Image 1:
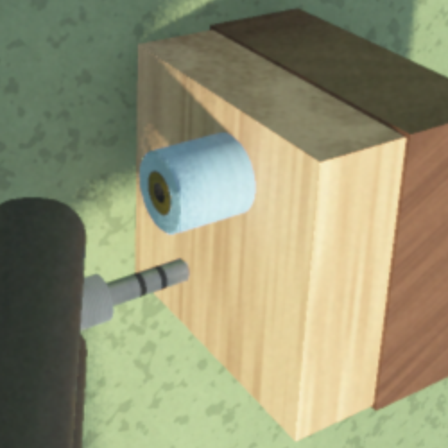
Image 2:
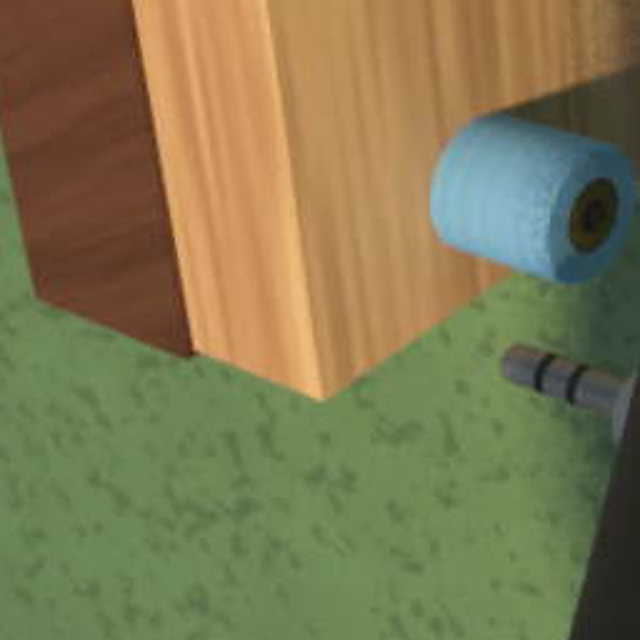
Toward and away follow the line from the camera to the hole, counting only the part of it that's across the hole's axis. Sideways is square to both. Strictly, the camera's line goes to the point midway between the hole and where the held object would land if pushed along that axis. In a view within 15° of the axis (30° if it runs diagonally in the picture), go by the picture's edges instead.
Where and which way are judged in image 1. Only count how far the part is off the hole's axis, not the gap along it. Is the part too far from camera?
No

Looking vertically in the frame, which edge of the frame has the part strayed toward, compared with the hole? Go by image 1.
The bottom edge

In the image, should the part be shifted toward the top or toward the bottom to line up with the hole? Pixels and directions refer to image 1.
Toward the top
